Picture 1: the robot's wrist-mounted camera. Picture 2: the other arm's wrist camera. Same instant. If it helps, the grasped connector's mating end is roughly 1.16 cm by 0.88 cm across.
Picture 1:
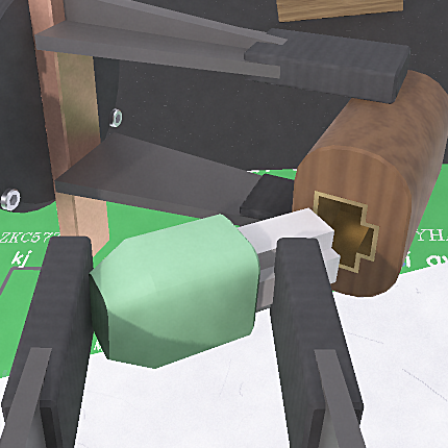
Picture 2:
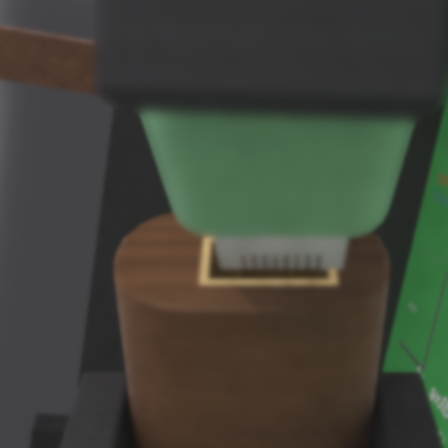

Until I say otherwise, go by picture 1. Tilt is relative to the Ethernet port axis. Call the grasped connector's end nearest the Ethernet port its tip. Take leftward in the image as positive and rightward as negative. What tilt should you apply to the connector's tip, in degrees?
33.3°

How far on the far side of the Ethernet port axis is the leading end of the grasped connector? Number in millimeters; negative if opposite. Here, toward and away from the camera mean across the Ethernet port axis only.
1.8

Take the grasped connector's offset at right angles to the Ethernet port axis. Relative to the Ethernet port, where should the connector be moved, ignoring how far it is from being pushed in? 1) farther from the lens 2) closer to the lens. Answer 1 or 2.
2

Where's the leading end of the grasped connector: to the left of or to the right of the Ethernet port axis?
Left

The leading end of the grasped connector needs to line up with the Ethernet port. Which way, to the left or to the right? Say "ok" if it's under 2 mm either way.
ok
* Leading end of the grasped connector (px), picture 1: (317, 248)
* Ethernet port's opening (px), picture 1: (336, 232)
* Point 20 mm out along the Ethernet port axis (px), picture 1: (292, 309)
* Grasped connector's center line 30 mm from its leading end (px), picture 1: (144, 302)
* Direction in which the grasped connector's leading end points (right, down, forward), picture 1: [0.90, -0.18, 0.40]
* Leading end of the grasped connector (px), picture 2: (281, 237)
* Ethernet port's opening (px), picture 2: (267, 259)
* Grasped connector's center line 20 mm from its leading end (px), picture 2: (279, 132)
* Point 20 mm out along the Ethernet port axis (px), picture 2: (270, 73)
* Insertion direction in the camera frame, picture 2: [0.00, 0.84, 0.54]
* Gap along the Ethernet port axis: 3.9 mm
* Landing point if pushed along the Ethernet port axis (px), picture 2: (280, 270)
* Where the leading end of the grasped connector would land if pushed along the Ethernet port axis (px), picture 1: (325, 235)
